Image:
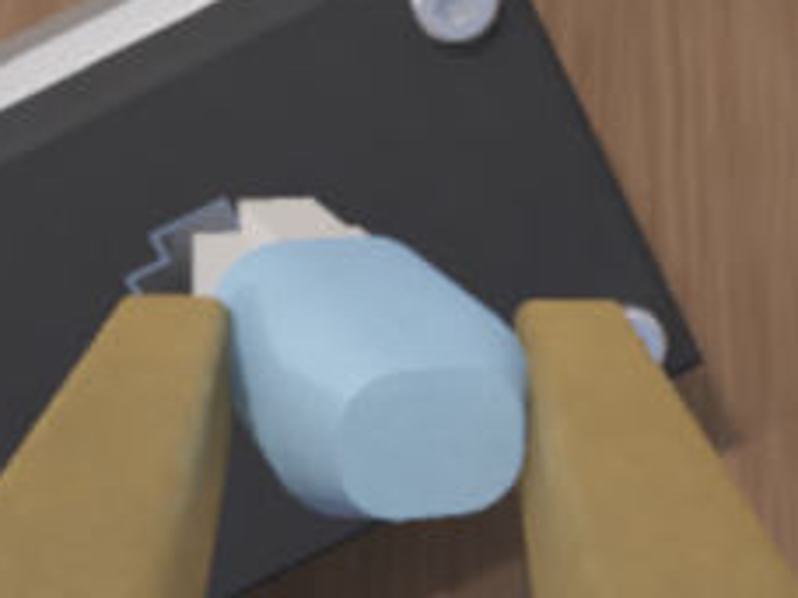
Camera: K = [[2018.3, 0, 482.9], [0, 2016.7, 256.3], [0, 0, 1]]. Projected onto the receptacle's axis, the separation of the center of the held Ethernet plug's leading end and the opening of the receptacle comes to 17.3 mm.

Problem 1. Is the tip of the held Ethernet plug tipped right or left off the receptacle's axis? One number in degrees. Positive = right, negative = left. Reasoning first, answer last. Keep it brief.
Tip at (276, 275)
30 mm back along its center line: (380, 388)
If it were straight, that would be at (298, 437)
The difference has a component of 86.5 px right
At about 17.7 px/mm, that's 86.5 / 17.7 = 4.9 mm
Its rear end leans asin(4.9 / 30) = 9° that way, so its tip points left
Answer: -9
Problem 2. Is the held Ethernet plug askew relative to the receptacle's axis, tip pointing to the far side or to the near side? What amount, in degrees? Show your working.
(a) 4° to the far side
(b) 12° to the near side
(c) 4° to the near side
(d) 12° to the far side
Tip at (276, 275)
30 mm back along its center line: (380, 388)
If it were straight, that would be at (298, 437)
The difference has a component of 37.2 px to the near side
At about 16.41 px/mm, that's 37.2 / 16.41 = 2.3 mm
Its rear end leans asin(2.3 / 30) = 4° that way, so its tip points to the far side
Answer: a
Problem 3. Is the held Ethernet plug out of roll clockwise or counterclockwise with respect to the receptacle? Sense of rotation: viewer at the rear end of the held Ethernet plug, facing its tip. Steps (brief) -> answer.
Across its tip, its midline runs from (194, 280) to (356, 271)
Matched to the receptacle, that would run from (204, 317) to (347, 235)
So it's rolled about 27° clockwise
Answer: Clockwise
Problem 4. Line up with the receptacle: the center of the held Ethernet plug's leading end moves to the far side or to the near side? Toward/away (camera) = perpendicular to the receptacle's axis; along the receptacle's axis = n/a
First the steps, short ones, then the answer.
Tip at (276, 275), receptacle at (224, 283)
Gap along the axis ≈ 17.3 mm
Pushed straight in, it lands at (266, 208)
Its miss has a component of 70.6 px to the near side
Scale that way ≈ 12.09 px/mm
Offset = 70.6 / 12.09 = 5.8 mm
Answer: Far side
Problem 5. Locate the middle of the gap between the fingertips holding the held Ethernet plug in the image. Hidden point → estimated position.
(373, 364)
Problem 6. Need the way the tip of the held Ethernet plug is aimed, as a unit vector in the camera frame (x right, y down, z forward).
[-0.29, -0.20, 0.93]
